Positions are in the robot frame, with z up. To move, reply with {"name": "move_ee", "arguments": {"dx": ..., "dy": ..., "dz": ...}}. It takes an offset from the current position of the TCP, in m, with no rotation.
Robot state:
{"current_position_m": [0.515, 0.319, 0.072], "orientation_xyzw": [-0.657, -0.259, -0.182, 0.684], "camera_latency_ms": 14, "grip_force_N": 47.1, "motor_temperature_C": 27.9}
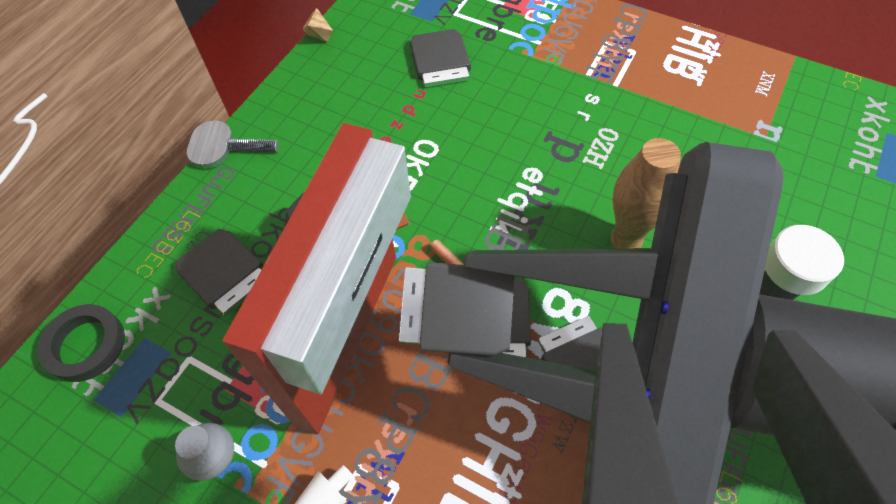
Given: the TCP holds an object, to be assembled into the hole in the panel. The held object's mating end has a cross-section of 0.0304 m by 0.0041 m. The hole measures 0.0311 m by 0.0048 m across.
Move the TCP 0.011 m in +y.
{"name": "move_ee", "arguments": {"dx": 0.000, "dy": 0.011, "dz": 0.000}}
